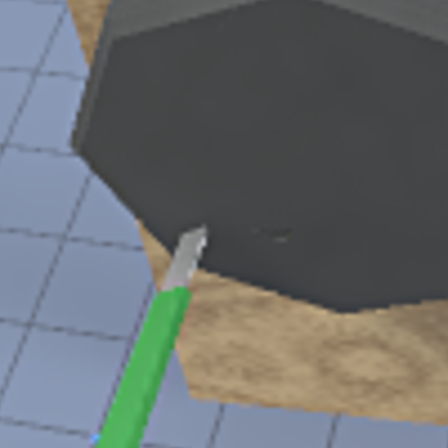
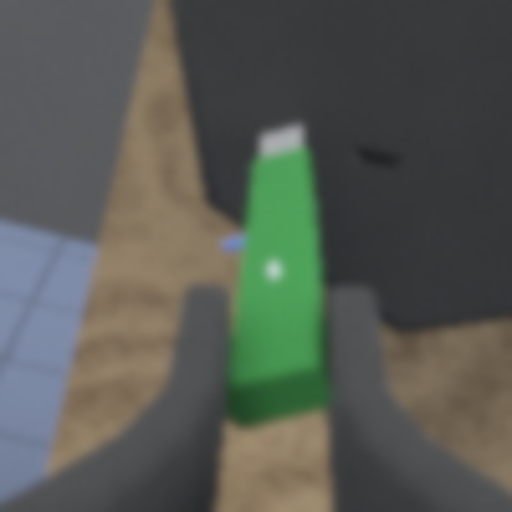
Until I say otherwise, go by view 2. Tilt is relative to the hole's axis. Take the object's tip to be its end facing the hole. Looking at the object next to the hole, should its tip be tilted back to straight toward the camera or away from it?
Its tip should be tilted back toward the camera.
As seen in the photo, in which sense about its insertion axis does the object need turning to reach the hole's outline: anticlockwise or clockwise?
clockwise
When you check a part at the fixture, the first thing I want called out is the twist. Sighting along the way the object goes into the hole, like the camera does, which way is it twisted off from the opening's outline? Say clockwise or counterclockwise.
counterclockwise
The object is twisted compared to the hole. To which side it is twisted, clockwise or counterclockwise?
Counterclockwise
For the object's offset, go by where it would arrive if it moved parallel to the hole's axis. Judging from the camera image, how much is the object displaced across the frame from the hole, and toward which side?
9.5 mm toward the left
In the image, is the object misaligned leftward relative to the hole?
Yes
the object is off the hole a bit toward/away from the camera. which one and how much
toward, 3.9 mm
